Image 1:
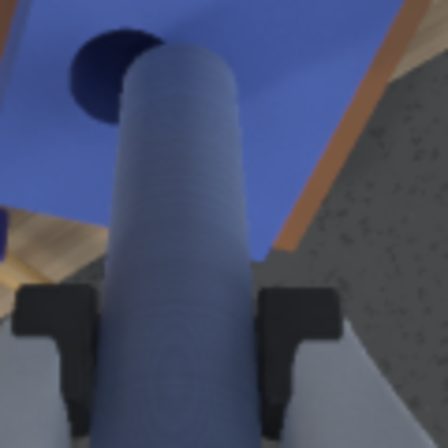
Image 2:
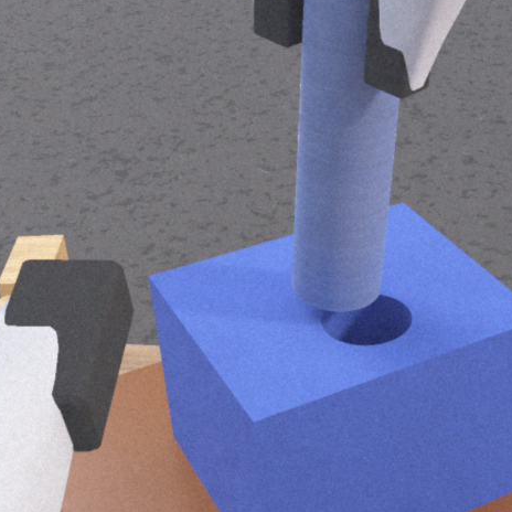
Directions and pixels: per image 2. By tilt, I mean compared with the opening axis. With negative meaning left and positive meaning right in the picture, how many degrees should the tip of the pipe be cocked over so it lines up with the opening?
5.5°

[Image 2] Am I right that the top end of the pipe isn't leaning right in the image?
No

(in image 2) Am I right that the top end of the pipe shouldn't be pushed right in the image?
Yes

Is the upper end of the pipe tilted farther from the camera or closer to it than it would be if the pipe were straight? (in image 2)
closer

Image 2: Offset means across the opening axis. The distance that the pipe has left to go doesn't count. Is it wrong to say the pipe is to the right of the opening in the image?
Yes

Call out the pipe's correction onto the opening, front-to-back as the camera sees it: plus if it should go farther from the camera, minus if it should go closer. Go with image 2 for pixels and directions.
-5.9 mm
